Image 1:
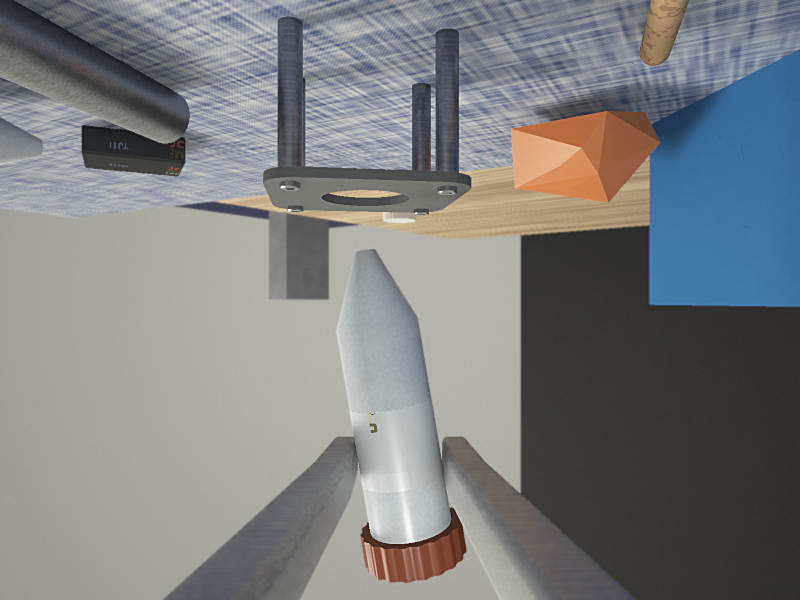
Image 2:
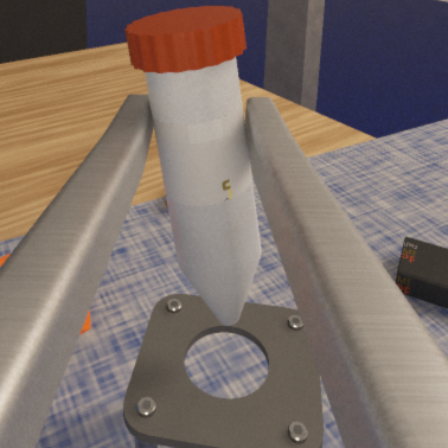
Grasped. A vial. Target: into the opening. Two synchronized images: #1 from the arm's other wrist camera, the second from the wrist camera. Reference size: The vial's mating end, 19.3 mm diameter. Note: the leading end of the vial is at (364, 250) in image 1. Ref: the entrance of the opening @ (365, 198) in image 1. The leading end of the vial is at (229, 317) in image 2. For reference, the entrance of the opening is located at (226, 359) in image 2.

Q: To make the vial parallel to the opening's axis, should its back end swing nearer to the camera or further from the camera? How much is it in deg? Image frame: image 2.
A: 0 deg
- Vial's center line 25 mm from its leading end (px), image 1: (382, 356)
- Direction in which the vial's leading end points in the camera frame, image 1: [-0.16, -0.99, -0.02]
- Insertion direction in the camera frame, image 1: [0.00, -1.00, 0.00]
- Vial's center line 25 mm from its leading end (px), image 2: (214, 224)
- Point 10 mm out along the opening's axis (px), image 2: (228, 325)
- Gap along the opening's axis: 12.2 mm
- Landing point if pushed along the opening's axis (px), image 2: (227, 359)
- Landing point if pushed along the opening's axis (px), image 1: (364, 198)
